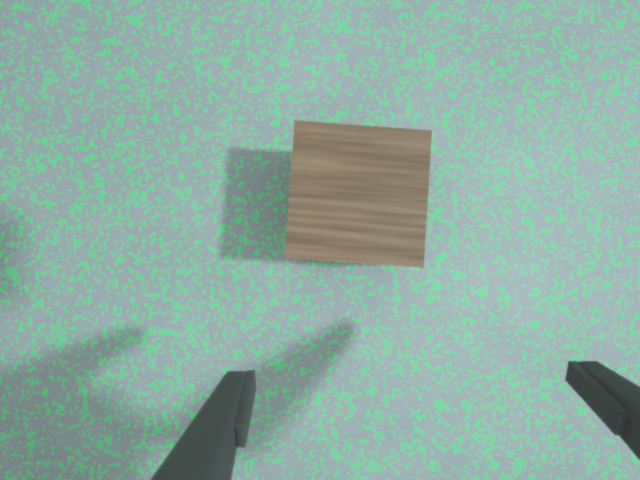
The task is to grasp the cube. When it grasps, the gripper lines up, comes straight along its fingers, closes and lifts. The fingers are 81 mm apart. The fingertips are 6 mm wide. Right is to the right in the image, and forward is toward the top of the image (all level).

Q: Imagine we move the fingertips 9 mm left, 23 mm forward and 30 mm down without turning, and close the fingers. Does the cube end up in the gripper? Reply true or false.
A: false

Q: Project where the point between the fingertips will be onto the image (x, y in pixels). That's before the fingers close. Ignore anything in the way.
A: (364, 279)

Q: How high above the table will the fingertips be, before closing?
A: 56 mm
